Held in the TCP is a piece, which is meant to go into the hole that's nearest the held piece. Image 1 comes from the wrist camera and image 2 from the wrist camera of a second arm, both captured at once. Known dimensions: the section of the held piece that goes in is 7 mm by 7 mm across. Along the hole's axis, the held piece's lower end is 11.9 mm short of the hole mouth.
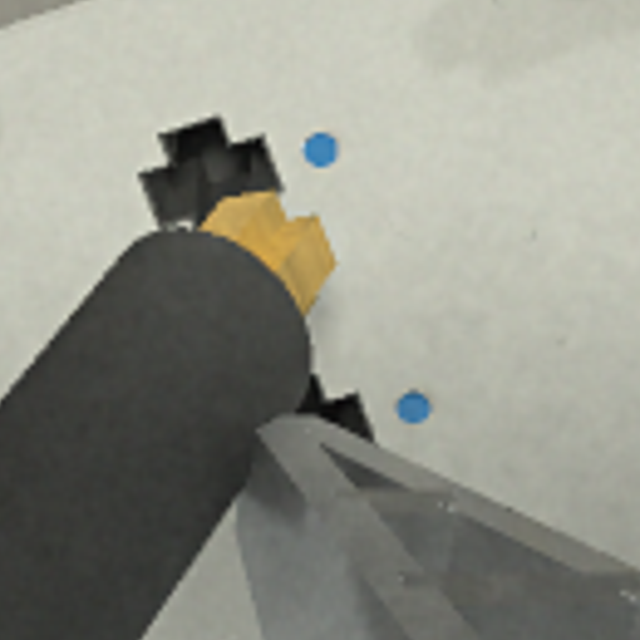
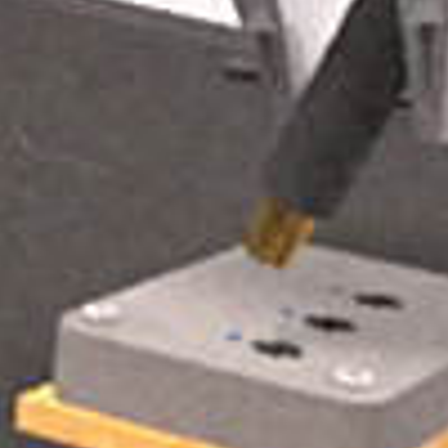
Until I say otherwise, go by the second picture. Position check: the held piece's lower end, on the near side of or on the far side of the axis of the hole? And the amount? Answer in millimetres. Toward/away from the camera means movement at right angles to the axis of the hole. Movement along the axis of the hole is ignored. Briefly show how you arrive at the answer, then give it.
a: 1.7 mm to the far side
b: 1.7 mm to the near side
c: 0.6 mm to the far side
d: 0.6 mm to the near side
The second picture: tip at (264, 255), hole at (277, 349)
The first picture: tip at (272, 246), hole at (210, 182)
Let g be the gap along the axis, d the offset away from the second picture's camera, and s the offset to the right in the second picture
s ≈ -3.8 mm
In the second picture it looks 11.9 mm out along the axis: 0.96 g + 0.27 d = 11.9
In the first picture it looks 3.8 mm across the axis (right is positive): 0.74 d - 0.67 s = 3.8
Solving: g = 11.9 mm, d = 1.7 mm
Answer: a
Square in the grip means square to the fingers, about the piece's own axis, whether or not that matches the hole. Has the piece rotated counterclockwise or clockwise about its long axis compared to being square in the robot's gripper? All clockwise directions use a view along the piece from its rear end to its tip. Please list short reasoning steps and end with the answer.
Across its tip, its midline runs from (243, 241) to (285, 269)
Square in the fingers, that would run from (250, 240) to (277, 270)
So it's rolled about 29° counterclockwise
Answer: counterclockwise
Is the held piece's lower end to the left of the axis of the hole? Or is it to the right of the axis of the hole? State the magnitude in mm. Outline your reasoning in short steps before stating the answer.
Tip at (264, 255), hole at (277, 349)
Gap along the axis ≈ 11.9 mm
Pushed straight in, it lands at (250, 341)
Its miss has a component of 28.2 px left
Scale that way ≈ 7.33 px/mm
Offset = 28.2 / 7.33 = 3.8 mm
Answer: 3.8 mm left
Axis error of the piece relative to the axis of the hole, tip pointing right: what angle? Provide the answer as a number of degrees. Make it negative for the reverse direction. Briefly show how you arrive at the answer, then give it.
Tip at (264, 255)
30 mm back along its center line: (376, 50)
If it were straight, that would be at (302, 20)
The difference has a component of 77.2 px right
At about 7.95 px/mm, that's 77.2 / 7.95 = 9.7 mm
Its rear end leans asin(9.7 / 30) = 19° that way, so its tip points left
Answer: -19
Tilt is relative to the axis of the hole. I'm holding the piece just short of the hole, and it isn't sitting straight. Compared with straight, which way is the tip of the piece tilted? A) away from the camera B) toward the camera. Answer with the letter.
A
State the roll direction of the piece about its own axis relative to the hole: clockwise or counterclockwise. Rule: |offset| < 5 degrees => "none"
none
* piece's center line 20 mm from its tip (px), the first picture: (125, 443)
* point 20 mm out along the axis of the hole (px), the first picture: (191, 332)
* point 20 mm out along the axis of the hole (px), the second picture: (302, 201)
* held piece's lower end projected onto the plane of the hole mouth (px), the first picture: (278, 162)
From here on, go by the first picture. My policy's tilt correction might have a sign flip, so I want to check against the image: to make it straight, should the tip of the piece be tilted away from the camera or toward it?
The tip should be tilted away from the camera.
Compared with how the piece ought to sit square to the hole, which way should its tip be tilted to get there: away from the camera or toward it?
Away from the camera
